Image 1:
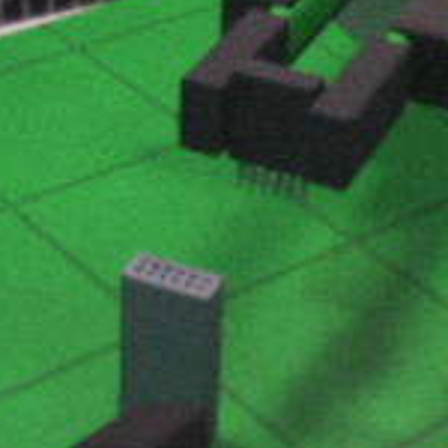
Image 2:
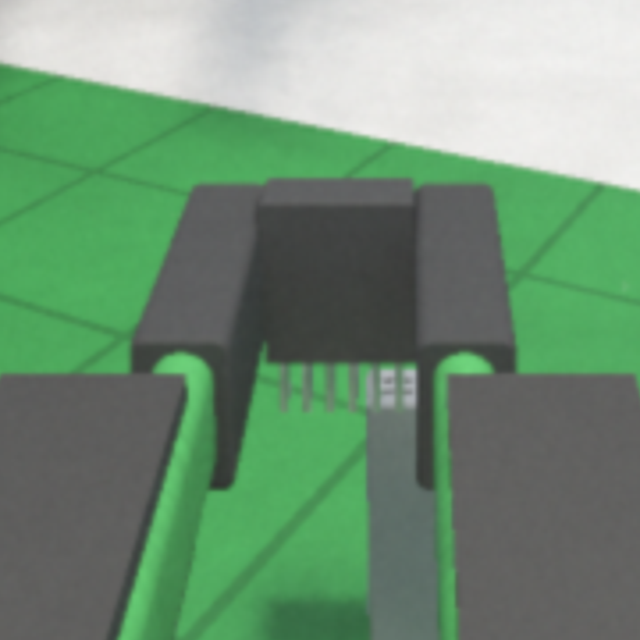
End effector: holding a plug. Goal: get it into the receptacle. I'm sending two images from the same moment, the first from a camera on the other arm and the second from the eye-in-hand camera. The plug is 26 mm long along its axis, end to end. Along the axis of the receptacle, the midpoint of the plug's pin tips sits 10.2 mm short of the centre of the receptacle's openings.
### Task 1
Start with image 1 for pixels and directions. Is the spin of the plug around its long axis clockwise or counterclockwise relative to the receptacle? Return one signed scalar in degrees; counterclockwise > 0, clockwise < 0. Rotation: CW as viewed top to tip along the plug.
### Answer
0
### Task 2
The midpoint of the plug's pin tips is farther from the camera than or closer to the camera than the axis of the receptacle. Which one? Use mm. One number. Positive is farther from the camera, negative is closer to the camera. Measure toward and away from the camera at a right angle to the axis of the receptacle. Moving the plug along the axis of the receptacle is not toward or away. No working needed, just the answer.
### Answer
14.0
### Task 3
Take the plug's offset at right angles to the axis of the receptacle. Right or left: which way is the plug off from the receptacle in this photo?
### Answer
It's off to the right.
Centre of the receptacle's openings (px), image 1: [172, 274]
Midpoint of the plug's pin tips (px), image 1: [271, 192]
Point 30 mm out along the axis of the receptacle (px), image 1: [176, 135]
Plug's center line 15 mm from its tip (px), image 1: [275, 123]
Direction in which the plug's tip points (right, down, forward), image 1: [-0.03, 0.88, 0.47]
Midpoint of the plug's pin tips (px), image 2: [342, 403]
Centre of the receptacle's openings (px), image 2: [437, 385]
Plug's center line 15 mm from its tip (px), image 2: [340, 280]
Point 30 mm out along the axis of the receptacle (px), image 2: [437, 166]
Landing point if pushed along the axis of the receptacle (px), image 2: [344, 484]
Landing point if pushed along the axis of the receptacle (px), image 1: [268, 236]
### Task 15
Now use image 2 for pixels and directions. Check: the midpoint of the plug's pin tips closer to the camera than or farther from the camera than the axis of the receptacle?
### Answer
Closer
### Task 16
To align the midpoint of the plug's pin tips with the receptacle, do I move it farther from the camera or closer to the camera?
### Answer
Farther
